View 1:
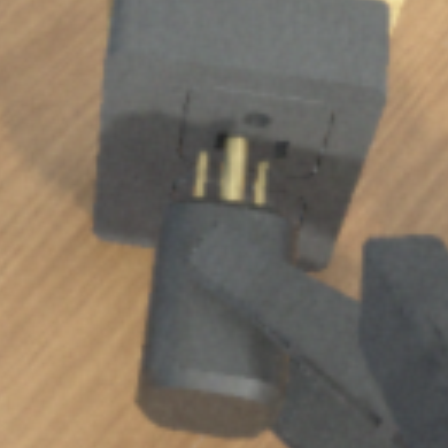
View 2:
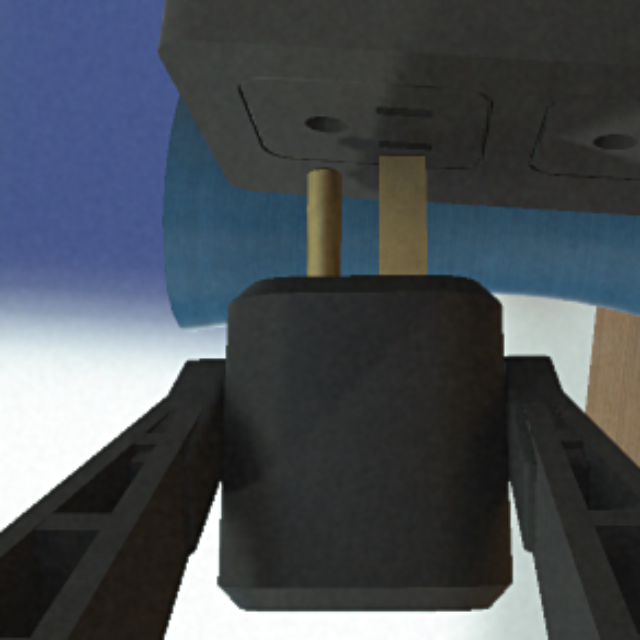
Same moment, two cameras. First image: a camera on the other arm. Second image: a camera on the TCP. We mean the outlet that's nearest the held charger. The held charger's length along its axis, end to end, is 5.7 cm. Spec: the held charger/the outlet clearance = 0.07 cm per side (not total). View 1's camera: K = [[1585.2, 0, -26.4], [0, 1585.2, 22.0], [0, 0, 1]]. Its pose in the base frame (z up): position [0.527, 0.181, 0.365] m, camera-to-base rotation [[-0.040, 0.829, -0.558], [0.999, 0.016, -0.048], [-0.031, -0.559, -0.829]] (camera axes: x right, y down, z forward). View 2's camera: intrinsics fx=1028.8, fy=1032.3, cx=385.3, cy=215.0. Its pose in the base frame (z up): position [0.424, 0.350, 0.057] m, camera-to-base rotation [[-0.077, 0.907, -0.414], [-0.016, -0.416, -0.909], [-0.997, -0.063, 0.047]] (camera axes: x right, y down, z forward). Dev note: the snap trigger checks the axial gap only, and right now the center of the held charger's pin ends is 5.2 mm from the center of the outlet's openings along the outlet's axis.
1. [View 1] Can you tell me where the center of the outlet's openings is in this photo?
[253, 133]
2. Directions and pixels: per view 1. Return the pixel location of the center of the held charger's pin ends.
[234, 152]
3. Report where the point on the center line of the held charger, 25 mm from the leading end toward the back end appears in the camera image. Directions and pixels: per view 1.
[222, 261]
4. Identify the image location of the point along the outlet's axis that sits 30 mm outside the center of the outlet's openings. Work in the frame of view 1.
[241, 259]
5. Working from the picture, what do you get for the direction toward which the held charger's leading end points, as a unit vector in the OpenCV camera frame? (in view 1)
[0.18, -0.86, 0.48]
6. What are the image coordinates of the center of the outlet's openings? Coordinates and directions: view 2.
[368, 127]
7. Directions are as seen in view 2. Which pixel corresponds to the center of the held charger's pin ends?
[366, 171]
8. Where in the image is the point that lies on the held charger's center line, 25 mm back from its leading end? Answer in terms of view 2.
[366, 347]
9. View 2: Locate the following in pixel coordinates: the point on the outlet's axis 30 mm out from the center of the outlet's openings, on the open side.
[350, 341]
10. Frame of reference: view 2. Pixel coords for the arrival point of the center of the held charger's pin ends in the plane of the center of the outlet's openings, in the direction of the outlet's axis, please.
[369, 136]
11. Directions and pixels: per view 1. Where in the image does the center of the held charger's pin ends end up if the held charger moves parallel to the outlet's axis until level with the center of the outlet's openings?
[236, 131]
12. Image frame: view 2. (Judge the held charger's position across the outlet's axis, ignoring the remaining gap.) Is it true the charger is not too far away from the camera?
No
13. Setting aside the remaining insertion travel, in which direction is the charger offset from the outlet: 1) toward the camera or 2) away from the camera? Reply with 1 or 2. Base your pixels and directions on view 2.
2
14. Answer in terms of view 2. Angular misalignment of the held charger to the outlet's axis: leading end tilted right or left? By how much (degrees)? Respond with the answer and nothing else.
5° left
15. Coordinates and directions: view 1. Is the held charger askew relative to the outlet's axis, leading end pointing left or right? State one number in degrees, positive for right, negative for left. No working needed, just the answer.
0
